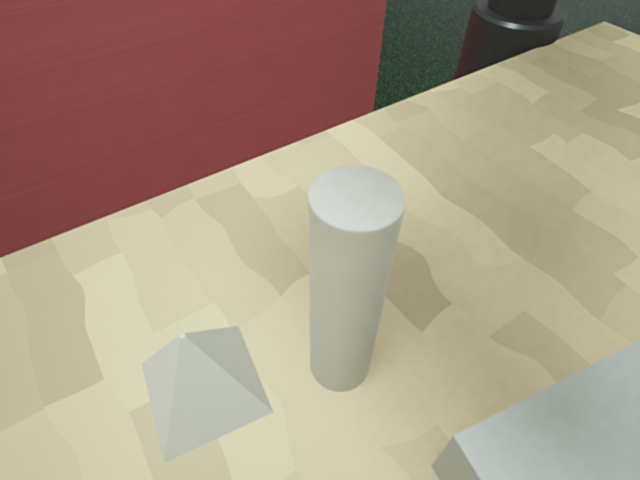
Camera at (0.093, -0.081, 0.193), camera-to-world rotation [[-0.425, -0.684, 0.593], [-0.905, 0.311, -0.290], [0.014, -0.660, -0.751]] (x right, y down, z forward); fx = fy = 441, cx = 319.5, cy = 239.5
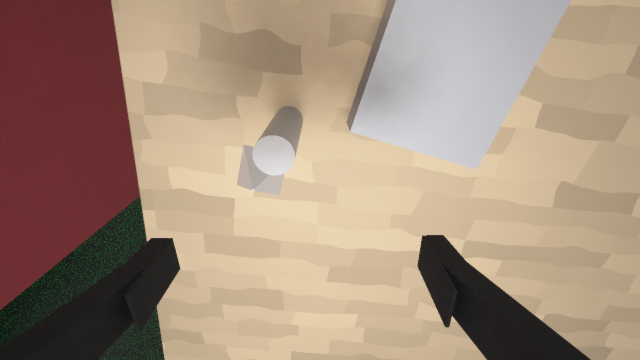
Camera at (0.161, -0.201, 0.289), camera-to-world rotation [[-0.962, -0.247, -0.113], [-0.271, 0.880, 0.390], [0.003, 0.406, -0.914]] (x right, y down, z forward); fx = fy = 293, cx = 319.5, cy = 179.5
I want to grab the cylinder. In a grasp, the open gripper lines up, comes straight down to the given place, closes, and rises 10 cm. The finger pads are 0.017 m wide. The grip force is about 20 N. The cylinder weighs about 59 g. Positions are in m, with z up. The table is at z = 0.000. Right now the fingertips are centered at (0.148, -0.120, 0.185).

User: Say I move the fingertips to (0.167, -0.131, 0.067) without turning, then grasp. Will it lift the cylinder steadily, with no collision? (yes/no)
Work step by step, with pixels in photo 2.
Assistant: Open fingertips: (220, 141) and (355, 140)
Their height above the table: 0.067 m
Way in: clear.
The fingers overlap it by 0.040 m from their tips.
Width at the pads: 0.029 m
Once gripped, the pads press on it head-on.
Weight: about 59 g
Center of mass: (282, 134), 0.002 m horizontally from the middle of where it's gripped
The pads can hold that.
Answer: yes

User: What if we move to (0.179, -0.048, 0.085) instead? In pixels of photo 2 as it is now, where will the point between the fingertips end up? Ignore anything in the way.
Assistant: (248, 236)

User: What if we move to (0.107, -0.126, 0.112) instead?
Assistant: (366, 190)

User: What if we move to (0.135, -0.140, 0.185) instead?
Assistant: (340, 222)

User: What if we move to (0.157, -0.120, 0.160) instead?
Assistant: (284, 218)

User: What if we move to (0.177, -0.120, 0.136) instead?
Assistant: (255, 188)

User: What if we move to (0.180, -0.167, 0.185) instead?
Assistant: (243, 130)
